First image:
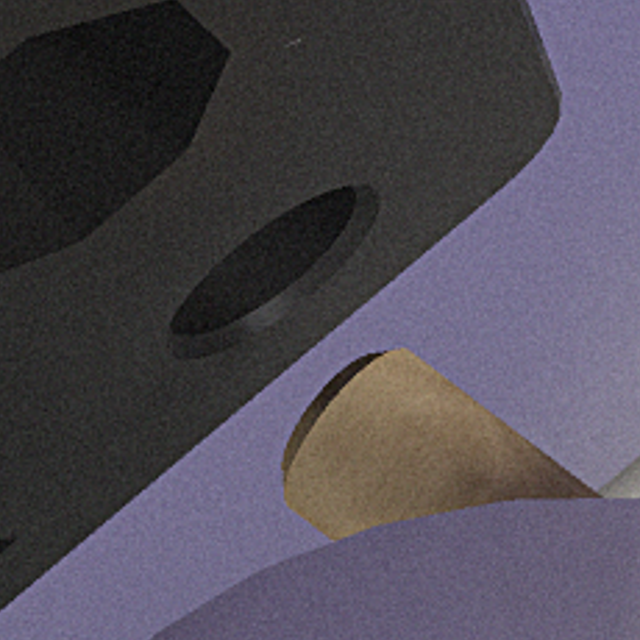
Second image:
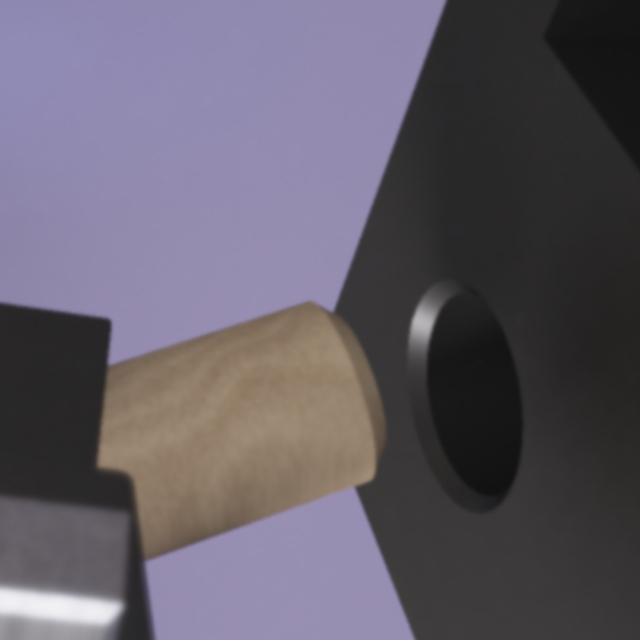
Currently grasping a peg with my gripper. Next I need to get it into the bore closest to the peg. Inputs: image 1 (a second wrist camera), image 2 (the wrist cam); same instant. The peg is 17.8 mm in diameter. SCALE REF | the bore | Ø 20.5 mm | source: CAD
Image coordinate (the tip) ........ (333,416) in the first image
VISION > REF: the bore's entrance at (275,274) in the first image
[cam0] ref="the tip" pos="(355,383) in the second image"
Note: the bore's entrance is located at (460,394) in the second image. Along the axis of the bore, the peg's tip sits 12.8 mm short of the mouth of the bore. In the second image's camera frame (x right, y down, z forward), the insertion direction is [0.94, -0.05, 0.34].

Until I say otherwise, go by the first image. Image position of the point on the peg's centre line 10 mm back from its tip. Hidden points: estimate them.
(421,483)
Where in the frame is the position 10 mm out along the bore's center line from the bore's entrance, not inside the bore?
(348,363)
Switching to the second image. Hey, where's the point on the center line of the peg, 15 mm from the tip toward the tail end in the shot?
(208,434)
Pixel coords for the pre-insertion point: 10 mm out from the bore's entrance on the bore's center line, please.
(371,406)
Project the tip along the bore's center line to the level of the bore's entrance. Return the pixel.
(473,369)
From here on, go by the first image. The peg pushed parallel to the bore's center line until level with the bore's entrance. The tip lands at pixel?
(240,304)
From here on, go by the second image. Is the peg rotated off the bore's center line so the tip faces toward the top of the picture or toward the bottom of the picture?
up
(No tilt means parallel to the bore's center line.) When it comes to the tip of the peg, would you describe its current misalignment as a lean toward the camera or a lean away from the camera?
Toward
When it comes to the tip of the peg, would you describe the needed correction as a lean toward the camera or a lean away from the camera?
Away
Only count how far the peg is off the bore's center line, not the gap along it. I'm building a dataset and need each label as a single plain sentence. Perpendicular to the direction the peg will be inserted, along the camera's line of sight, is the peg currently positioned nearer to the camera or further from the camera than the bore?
It is positioned nearer to the camera.
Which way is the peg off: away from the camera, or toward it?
toward
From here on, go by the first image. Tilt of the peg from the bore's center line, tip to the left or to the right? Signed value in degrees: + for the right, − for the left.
-13
